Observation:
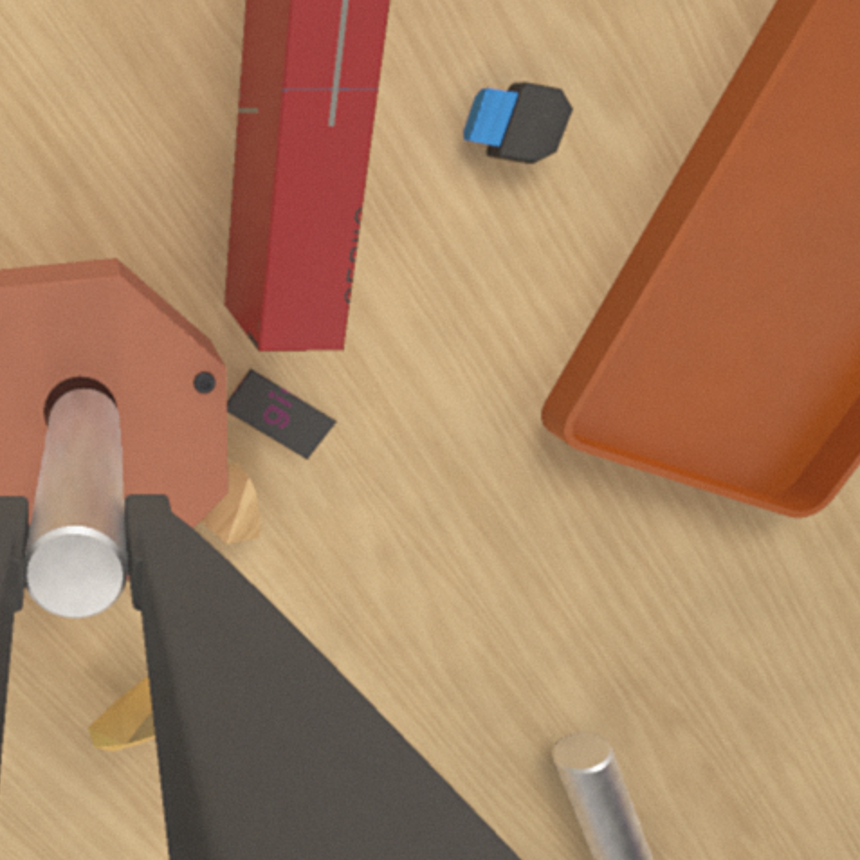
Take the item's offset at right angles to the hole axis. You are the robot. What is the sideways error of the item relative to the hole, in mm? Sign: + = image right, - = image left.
+1.3 mm

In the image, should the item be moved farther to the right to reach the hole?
No

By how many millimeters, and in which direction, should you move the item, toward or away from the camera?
1.3 mm toward the camera
